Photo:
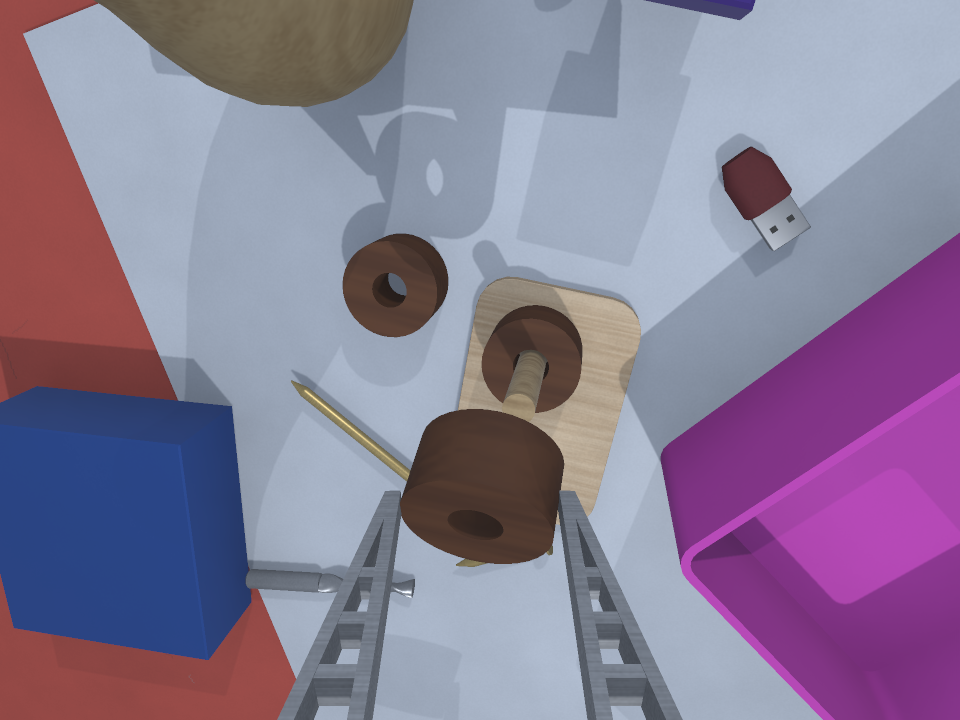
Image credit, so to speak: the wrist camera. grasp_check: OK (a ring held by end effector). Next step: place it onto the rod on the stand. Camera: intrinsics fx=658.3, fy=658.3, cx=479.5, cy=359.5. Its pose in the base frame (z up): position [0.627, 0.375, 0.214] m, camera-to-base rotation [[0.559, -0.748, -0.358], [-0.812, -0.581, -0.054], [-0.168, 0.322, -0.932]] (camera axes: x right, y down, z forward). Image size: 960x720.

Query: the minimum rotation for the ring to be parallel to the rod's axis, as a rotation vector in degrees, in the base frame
[-13, 25, 0]
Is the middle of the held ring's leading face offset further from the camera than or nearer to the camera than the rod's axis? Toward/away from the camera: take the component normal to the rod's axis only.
Nearer
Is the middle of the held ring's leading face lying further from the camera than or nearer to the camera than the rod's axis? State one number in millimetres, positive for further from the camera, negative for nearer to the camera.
-2.8
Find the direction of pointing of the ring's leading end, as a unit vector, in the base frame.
[0.41, 0.21, -0.89]
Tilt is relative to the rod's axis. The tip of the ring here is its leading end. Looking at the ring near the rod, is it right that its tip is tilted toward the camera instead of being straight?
Yes
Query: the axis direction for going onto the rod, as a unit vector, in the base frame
[0.00, 0.00, -1.00]
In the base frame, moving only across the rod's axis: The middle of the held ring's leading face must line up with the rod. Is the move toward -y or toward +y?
-y
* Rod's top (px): (518, 409)
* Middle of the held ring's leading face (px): (492, 454)
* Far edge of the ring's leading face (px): (479, 490)
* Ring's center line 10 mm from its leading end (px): (482, 494)
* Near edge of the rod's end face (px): (523, 394)
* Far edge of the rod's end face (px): (514, 423)
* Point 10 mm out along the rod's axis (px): (514, 425)
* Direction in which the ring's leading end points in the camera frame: [0.21, -0.72, 0.67]
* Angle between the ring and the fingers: 21°
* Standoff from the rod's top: 33.2 mm
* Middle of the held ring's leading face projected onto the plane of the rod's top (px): (511, 396)
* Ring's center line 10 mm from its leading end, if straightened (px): (484, 477)
